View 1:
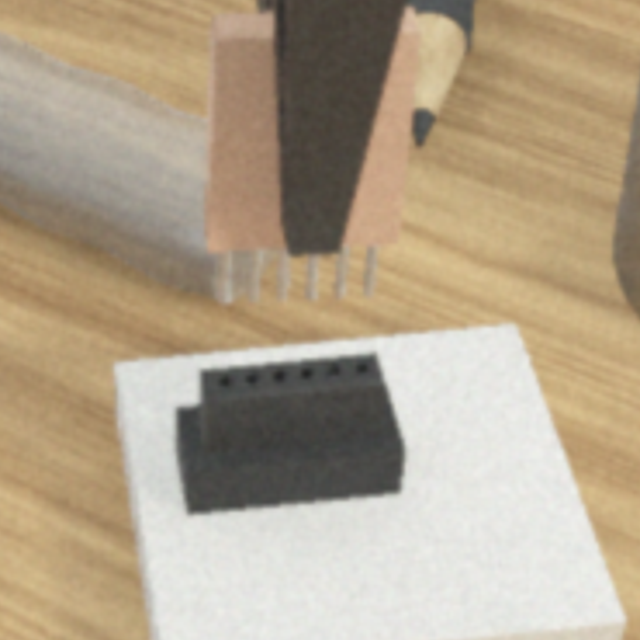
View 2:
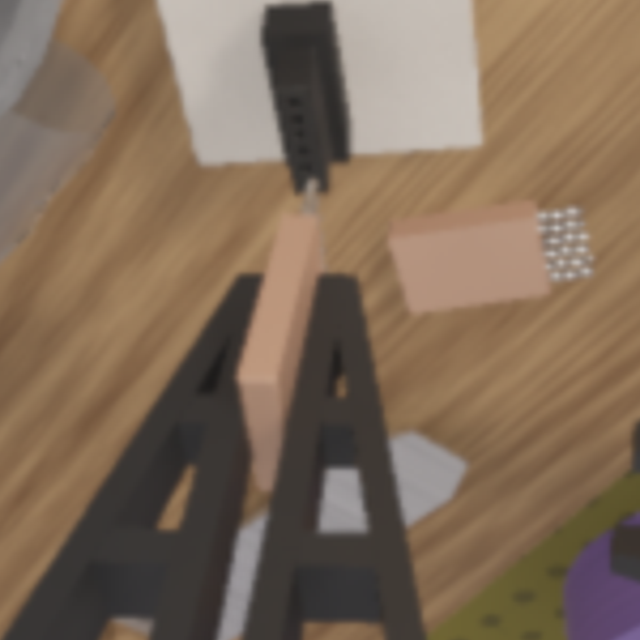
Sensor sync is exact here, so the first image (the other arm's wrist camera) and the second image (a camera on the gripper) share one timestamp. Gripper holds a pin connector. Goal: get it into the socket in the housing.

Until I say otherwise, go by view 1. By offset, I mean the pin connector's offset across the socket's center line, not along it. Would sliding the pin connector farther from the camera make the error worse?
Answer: No
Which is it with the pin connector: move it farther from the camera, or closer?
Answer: Move it farther from the camera, 2.7 mm.
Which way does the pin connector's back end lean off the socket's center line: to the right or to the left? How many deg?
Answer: 0 degrees
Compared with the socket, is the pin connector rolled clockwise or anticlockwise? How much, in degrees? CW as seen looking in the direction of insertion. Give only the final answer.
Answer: 2 degrees clockwise
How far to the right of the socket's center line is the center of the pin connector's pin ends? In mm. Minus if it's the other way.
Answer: -0.1
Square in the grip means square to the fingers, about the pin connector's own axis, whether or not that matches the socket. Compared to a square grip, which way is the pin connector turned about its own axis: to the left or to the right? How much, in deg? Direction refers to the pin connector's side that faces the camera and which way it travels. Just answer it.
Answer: 0 degrees
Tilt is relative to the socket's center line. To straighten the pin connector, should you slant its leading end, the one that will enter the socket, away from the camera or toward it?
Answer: away
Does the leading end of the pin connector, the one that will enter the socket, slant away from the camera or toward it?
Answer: toward
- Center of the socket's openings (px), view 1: (292, 373)
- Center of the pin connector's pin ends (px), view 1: (296, 297)
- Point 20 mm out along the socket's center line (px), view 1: (302, 214)
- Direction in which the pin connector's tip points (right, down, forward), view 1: [0.01, 0.81, 0.58]
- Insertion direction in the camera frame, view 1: [0.03, 0.75, 0.67]
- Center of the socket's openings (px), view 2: (301, 144)
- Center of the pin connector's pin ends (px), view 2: (318, 225)
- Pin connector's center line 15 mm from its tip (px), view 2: (292, 330)
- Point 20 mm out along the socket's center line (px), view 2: (287, 272)
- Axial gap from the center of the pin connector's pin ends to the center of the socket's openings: 12.7 mm
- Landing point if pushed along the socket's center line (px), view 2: (325, 147)
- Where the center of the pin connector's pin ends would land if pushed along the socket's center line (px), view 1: (290, 395)
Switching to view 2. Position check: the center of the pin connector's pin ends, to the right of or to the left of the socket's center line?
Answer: Right
